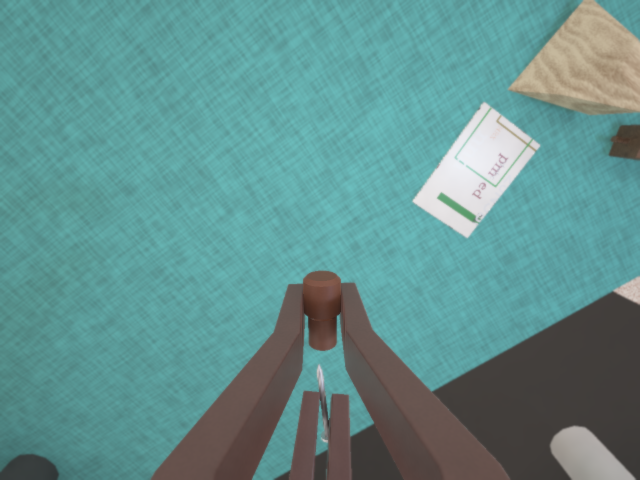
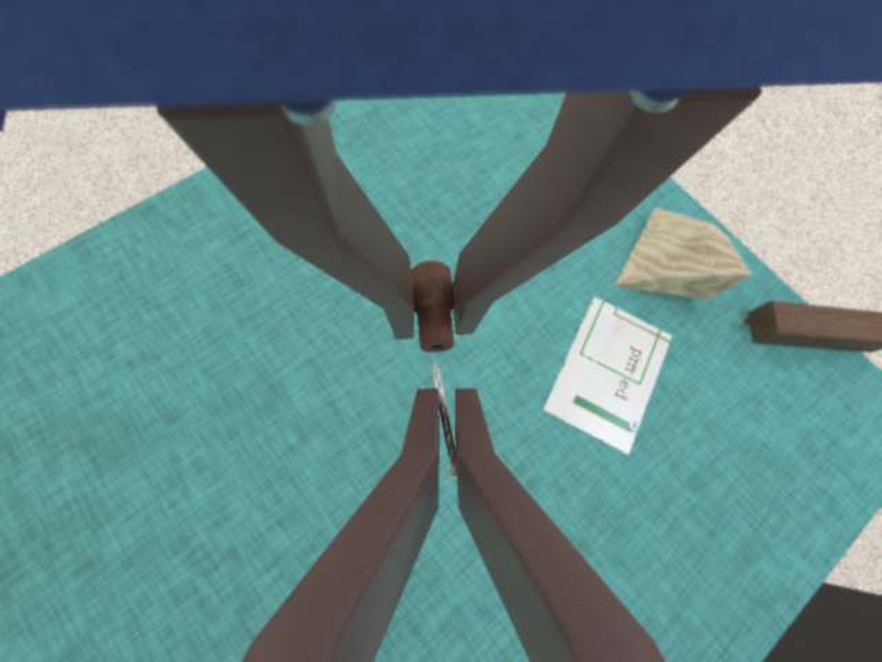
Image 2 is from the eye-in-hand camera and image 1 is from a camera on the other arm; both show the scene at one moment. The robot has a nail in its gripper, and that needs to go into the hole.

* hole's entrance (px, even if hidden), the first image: [322, 343]
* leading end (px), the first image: [318, 364]
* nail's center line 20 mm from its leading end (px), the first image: [324, 409]
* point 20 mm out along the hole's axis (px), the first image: [323, 388]
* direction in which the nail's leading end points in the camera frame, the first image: [-0.11, -0.97, -0.24]
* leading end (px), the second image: [434, 360]
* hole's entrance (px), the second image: [437, 347]
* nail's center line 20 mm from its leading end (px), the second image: [447, 428]
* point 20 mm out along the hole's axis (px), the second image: [443, 411]
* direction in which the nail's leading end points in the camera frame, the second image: [-0.19, -0.91, 0.37]
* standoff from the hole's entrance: 5.8 mm
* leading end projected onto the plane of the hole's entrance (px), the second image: [432, 342]
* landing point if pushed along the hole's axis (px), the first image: [318, 350]
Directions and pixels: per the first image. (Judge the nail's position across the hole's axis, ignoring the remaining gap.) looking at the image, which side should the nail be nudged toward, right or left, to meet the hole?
right
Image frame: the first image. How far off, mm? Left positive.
1.6 mm
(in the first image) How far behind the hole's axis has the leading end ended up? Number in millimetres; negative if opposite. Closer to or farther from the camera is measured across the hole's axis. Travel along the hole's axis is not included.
-4.4
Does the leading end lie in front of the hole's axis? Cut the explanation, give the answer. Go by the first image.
yes
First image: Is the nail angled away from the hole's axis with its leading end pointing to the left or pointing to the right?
left
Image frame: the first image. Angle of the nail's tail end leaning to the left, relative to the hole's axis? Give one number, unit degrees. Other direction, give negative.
-5.4
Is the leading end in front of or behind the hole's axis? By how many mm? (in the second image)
4.5 mm in front
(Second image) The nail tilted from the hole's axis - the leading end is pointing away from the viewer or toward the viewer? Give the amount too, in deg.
0.2° away
